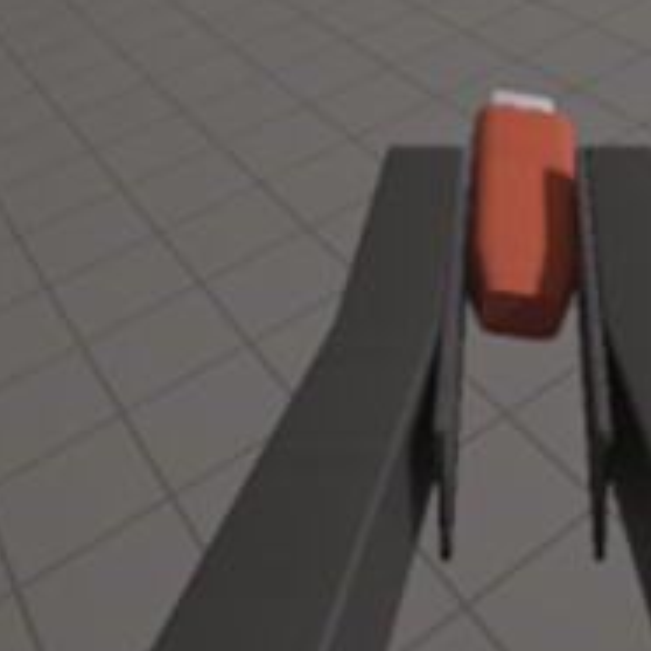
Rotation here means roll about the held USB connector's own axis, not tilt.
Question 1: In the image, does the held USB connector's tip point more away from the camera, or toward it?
Away

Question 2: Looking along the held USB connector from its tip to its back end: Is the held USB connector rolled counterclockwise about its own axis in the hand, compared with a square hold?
Yes

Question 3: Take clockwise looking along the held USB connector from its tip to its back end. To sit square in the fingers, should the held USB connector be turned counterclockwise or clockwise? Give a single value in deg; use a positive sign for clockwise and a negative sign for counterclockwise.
11
